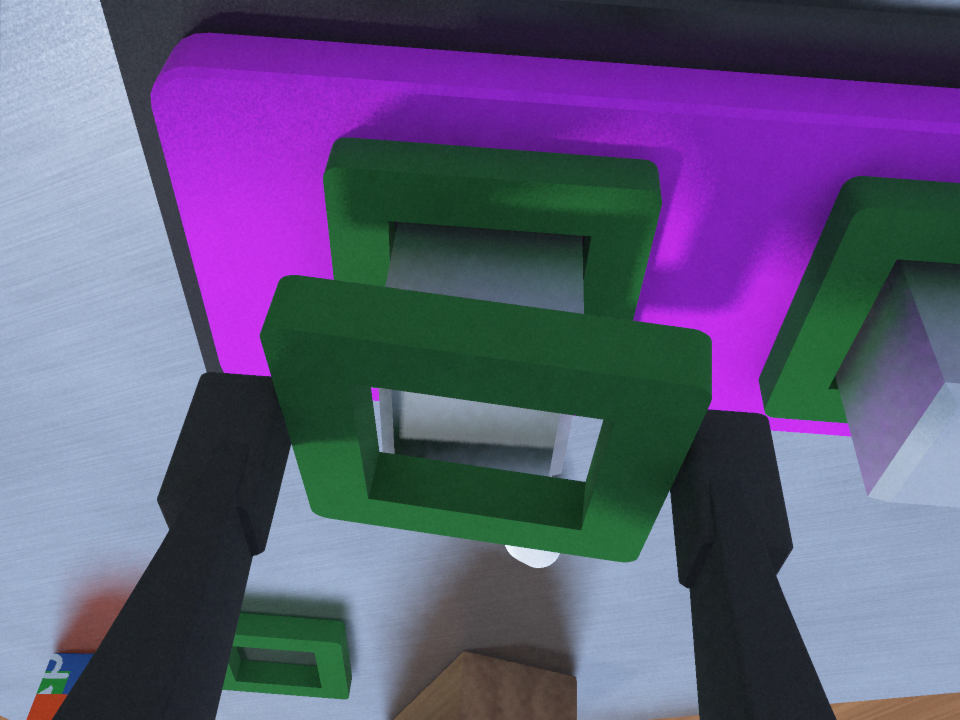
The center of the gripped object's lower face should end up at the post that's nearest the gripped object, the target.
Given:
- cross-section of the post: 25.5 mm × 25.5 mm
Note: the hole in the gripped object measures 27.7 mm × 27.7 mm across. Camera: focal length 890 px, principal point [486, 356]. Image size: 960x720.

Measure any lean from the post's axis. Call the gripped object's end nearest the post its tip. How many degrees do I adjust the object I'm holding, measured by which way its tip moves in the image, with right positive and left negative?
-5°
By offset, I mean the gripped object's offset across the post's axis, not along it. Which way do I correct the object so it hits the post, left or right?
left
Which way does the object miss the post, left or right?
right
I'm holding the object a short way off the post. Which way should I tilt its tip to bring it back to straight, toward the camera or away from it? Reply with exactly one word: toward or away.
away
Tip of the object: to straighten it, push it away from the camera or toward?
Away
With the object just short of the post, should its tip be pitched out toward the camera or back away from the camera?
Back away from the camera
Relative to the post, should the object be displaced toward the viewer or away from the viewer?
Away from the viewer
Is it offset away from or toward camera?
Toward
